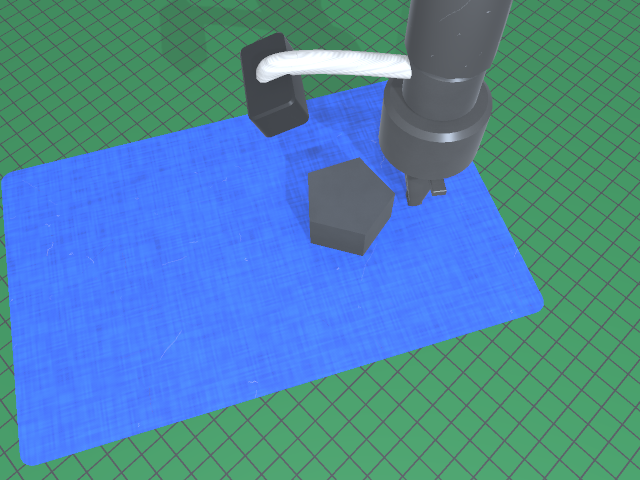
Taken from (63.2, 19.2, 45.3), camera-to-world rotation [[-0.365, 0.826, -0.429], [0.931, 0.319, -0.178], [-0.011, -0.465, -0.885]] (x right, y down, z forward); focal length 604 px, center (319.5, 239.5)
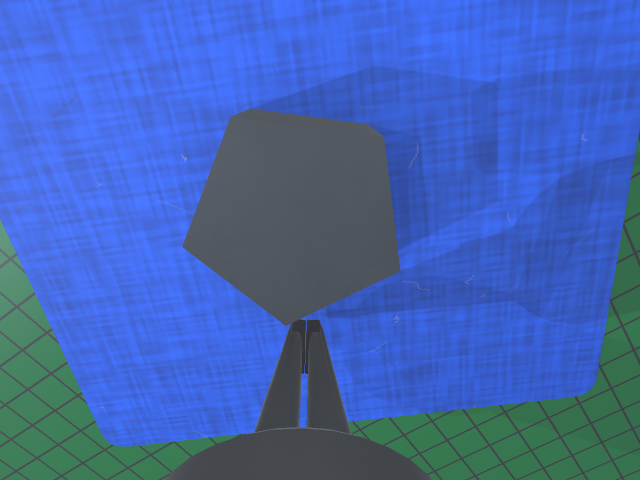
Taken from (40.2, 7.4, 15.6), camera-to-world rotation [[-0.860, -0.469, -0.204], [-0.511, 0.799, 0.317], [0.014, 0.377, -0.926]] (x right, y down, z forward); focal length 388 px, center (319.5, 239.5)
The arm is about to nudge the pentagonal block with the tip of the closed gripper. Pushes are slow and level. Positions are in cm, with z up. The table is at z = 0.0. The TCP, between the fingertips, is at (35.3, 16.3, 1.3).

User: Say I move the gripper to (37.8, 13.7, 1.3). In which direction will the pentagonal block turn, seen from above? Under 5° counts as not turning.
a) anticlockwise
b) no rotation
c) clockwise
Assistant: c

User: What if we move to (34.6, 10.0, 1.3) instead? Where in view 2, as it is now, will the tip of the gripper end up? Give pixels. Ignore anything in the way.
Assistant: (403, 222)

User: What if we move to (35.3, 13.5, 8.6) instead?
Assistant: (358, 424)
